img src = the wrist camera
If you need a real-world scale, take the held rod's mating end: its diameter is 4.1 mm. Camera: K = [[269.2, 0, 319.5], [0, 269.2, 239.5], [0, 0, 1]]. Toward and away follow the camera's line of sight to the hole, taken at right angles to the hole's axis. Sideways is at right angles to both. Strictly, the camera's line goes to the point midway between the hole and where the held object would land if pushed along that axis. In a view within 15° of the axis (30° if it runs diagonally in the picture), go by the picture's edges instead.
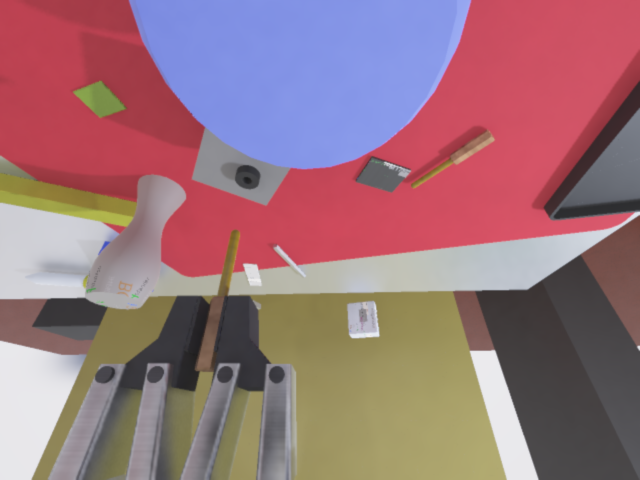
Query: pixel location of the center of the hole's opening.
[247, 180]

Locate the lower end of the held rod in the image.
[236, 230]

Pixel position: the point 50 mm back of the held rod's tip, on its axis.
[211, 347]

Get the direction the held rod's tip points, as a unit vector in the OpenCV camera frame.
[0.00, -0.84, 0.55]

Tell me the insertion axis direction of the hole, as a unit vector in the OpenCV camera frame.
[0.00, -0.84, 0.55]

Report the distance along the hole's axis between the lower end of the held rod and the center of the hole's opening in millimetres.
31 mm

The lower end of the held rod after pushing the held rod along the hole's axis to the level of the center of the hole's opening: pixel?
[246, 180]

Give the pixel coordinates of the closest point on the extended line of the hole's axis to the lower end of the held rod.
[236, 230]
